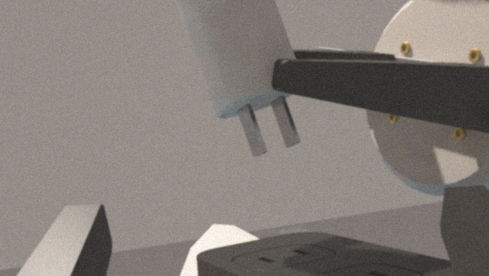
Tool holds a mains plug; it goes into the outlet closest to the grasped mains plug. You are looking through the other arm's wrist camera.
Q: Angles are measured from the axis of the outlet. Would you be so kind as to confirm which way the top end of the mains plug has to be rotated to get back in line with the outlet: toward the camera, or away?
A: Toward

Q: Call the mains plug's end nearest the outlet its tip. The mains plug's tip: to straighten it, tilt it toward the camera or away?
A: Away, by 8°.

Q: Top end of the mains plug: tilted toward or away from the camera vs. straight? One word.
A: away

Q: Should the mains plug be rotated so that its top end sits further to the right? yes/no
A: yes

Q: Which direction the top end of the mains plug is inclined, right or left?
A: It is inclined to the left.

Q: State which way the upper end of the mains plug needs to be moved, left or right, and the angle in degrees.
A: Right, 15 degrees
